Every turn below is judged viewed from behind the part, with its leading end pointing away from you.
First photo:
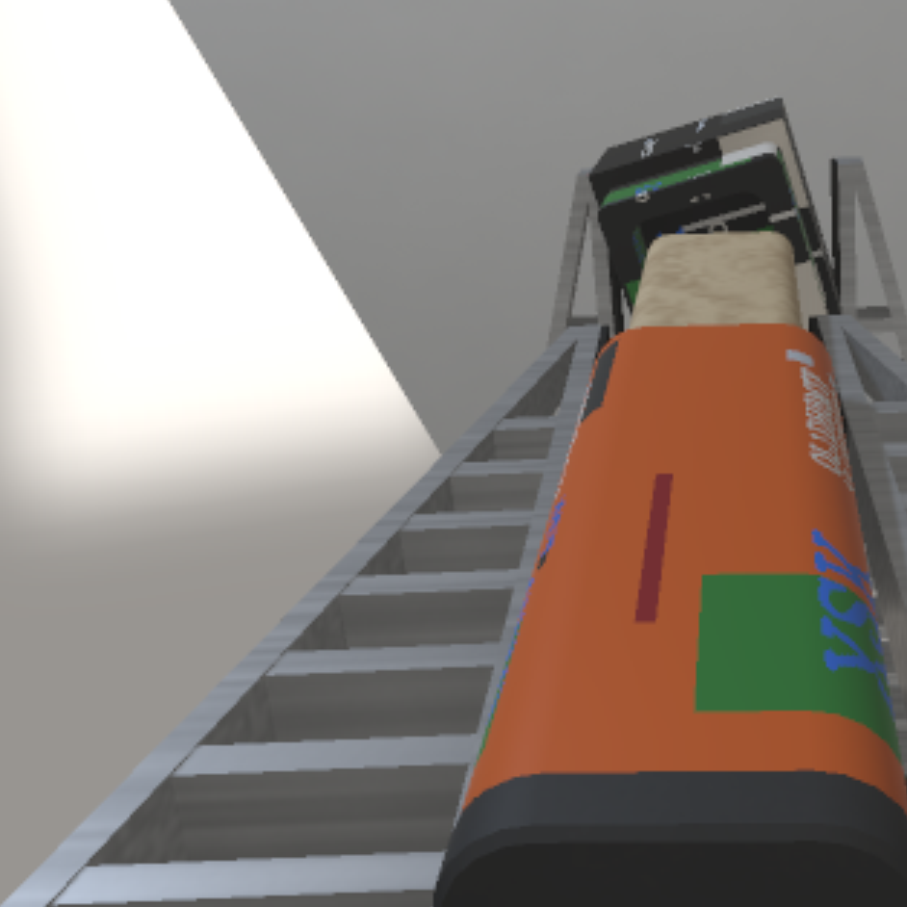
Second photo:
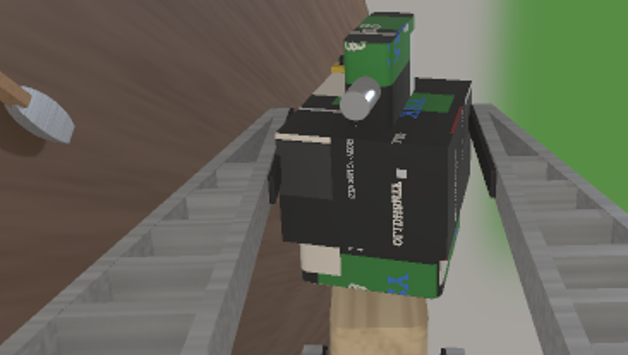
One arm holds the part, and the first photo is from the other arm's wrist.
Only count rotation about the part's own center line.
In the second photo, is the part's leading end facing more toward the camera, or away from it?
Away
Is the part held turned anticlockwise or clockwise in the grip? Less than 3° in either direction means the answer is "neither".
Clockwise
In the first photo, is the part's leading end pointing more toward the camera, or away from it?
Toward
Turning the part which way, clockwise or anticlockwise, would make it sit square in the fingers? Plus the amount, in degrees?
Anticlockwise, 14°
